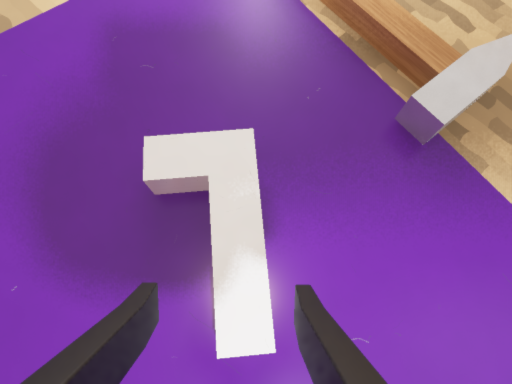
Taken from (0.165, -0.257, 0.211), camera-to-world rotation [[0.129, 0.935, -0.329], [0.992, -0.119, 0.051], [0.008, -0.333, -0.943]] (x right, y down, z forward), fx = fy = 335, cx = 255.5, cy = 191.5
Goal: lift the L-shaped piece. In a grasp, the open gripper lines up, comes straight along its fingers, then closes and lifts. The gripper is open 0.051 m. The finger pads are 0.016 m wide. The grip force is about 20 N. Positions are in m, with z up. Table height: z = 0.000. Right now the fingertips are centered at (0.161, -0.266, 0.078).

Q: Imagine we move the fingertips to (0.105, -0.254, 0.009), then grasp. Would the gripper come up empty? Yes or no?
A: No
